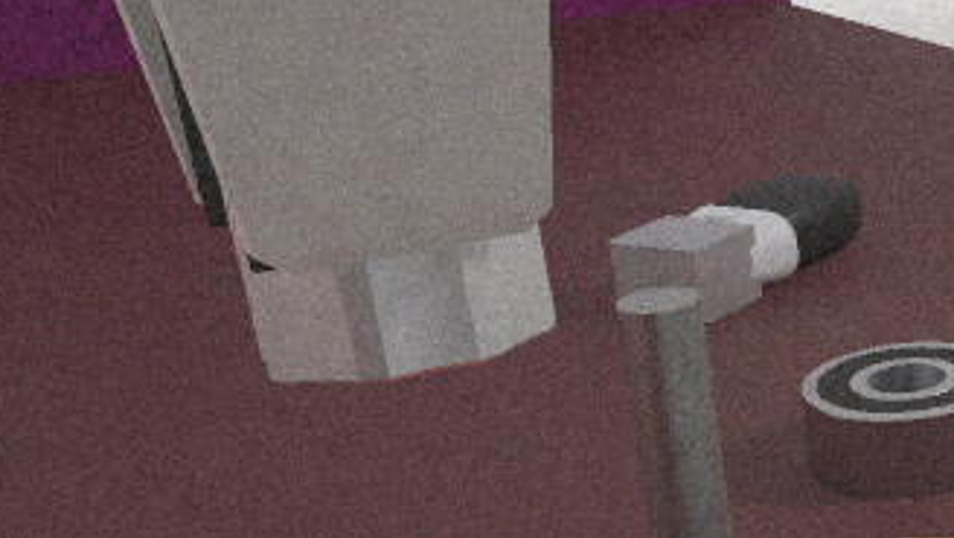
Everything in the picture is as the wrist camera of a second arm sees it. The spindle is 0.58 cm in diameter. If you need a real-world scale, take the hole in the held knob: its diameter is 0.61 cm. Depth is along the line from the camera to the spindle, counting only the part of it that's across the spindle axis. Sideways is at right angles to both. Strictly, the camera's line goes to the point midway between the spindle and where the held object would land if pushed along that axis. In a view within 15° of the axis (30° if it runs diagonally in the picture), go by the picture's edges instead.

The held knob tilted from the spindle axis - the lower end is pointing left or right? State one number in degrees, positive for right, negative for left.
1
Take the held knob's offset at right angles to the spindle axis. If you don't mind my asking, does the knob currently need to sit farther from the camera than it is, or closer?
farther
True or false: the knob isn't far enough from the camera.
True
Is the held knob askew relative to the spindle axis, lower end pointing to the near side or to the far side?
Near side
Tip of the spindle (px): (658, 299)
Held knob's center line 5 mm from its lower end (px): (398, 272)
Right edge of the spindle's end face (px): (700, 294)
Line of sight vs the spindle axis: 72°
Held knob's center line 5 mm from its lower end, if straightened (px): (399, 273)
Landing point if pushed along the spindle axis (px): (416, 355)
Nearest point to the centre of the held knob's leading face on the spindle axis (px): (657, 290)
